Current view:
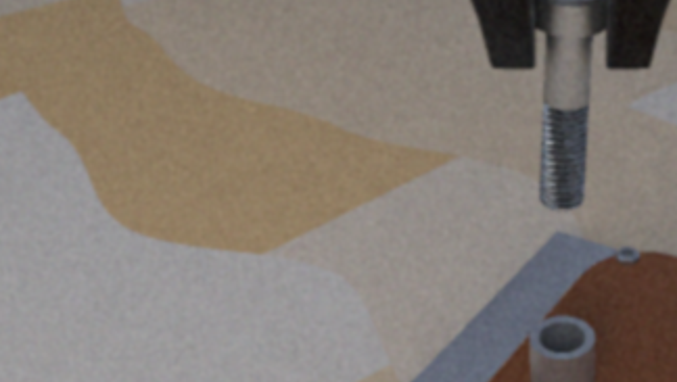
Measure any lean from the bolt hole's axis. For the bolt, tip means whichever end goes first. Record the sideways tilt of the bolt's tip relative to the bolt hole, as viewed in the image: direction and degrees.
Left, 3°

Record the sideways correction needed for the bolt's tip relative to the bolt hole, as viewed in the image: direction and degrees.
Right, 3°

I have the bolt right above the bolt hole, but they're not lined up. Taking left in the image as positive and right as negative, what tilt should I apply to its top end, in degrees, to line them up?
3°
